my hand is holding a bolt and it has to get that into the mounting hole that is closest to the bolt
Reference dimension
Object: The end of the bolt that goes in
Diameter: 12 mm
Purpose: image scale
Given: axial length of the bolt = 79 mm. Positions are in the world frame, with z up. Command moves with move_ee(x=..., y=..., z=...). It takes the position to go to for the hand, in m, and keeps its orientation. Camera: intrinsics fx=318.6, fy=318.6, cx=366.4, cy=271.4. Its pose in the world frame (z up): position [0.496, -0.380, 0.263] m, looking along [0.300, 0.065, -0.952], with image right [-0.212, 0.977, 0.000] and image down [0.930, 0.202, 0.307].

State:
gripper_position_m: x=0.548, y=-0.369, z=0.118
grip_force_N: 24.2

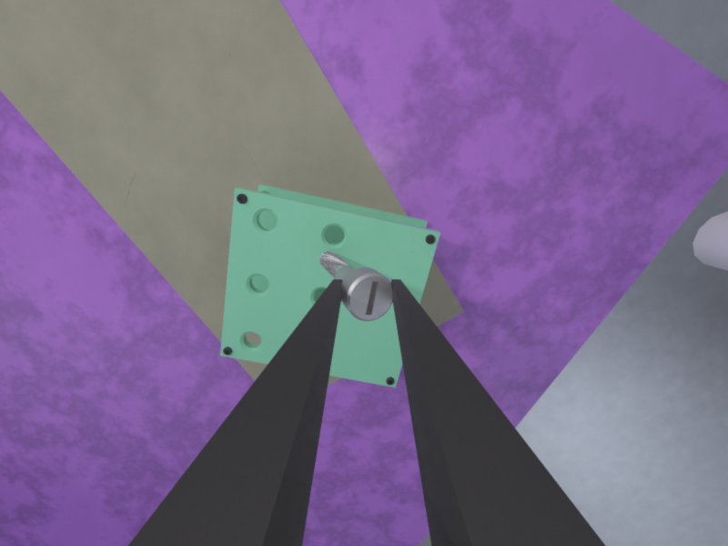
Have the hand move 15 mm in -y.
move_ee(x=0.548, y=-0.384, z=0.118)
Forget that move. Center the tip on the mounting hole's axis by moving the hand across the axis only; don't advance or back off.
move_ee(x=0.532, y=-0.368, z=0.118)
